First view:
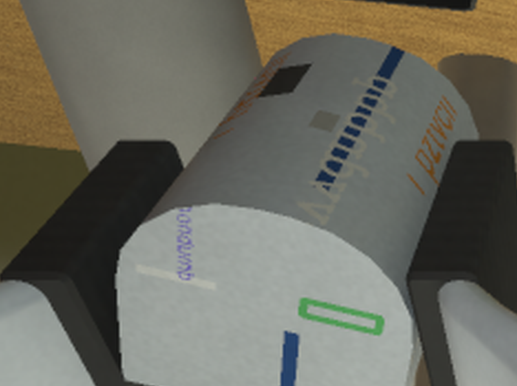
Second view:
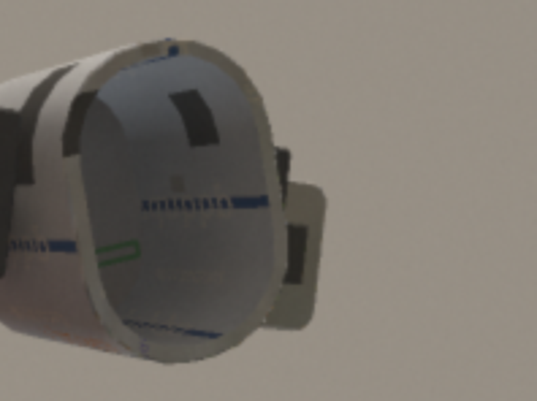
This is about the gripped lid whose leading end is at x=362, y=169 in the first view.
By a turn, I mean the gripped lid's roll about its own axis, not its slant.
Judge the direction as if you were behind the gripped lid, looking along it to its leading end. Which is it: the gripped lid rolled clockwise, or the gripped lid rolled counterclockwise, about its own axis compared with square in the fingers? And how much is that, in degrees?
clockwise, 18°

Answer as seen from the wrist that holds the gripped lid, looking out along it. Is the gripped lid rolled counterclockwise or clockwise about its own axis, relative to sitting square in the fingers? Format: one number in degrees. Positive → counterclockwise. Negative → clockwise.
-18

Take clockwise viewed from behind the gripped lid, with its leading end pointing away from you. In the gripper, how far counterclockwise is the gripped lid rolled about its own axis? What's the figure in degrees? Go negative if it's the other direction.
-18

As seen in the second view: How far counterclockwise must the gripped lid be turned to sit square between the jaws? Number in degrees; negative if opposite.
-18
